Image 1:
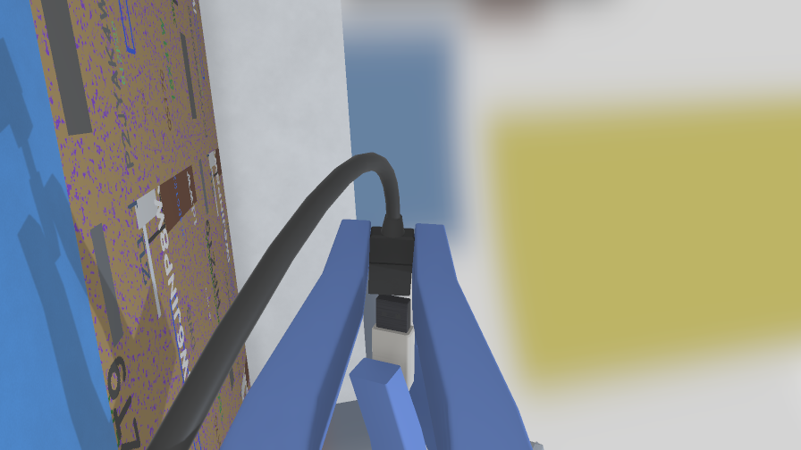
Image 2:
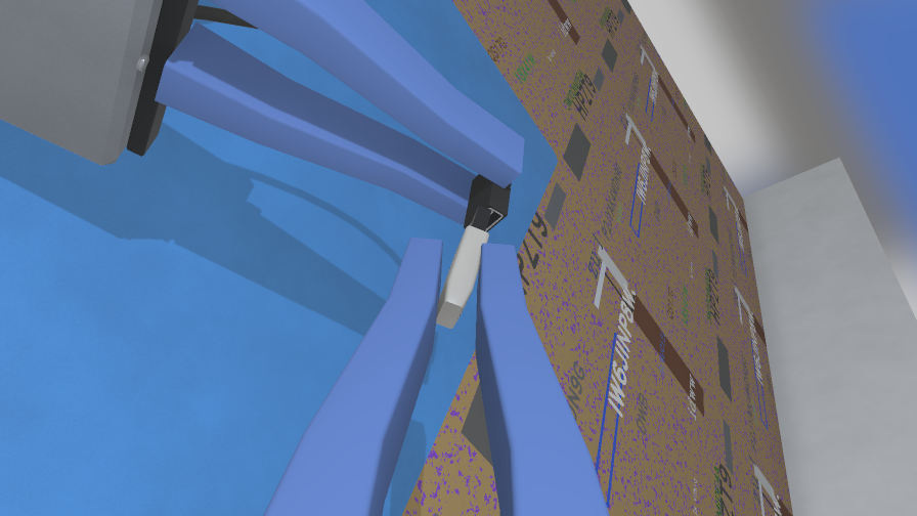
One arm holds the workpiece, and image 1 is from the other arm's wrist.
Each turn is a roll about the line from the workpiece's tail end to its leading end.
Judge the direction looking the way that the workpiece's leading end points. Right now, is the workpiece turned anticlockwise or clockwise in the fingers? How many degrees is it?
clockwise, 13.6°
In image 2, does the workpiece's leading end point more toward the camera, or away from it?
away
